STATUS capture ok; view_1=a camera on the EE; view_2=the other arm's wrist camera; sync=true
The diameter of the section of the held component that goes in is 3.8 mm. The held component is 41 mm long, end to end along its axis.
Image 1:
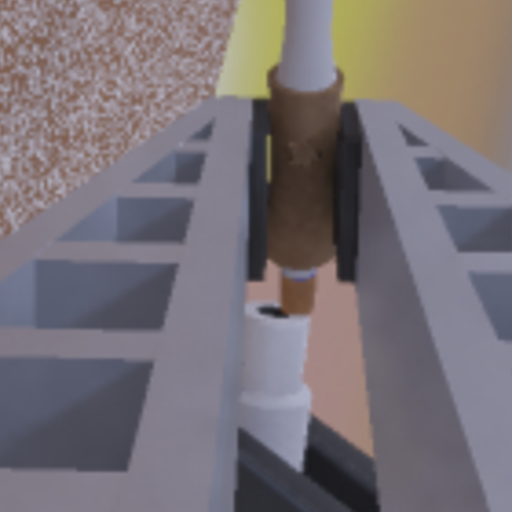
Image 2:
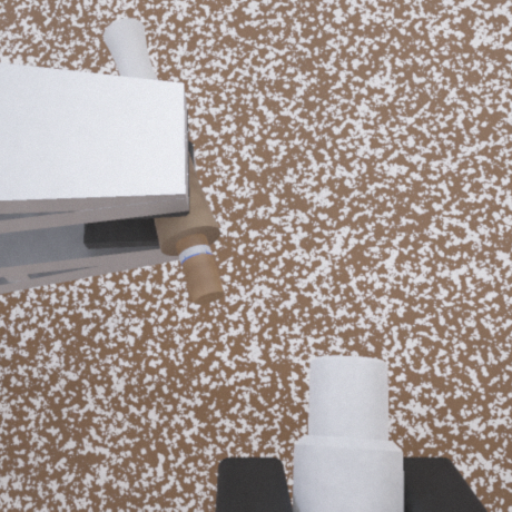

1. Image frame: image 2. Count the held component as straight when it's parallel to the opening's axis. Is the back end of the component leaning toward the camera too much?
No
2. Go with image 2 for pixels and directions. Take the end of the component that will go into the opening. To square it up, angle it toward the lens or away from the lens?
Away from the lens
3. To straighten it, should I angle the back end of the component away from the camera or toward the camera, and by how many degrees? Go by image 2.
Toward the camera, 6 degrees
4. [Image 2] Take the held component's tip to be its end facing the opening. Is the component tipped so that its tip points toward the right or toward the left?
Its tip points toward the right.
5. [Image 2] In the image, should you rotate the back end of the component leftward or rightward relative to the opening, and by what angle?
Rightward, 21°
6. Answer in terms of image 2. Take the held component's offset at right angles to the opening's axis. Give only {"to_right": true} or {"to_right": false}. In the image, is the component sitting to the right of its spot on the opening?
{"to_right": false}
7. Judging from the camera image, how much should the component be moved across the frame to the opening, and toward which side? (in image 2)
16 mm toward the right
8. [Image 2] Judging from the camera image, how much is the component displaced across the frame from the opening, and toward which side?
16 mm toward the left
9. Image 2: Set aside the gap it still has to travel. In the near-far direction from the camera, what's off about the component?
It's too near the camera.
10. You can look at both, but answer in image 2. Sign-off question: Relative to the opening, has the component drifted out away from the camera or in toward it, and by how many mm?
In toward the camera, 2 mm
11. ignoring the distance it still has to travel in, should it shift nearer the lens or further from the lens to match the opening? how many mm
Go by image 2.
further from the lens, 2 mm
